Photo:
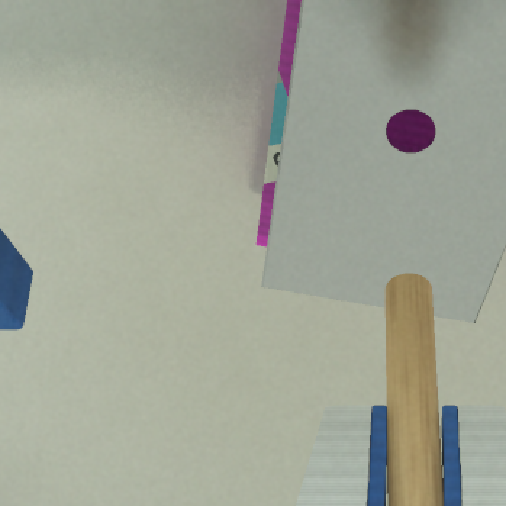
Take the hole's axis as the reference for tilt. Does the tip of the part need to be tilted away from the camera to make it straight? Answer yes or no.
yes
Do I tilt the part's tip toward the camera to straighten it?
No.
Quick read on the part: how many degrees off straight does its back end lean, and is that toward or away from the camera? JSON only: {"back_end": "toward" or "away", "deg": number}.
{"back_end": "away", "deg": 1.8}
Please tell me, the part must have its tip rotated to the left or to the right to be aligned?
To the right.
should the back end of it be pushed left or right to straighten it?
left
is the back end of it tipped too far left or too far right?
right
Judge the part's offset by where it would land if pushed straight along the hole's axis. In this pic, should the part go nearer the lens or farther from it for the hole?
Nearer
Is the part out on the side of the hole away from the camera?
Yes
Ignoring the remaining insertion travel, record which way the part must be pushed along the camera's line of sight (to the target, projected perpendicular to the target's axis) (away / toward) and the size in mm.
Toward, 5.1 mm
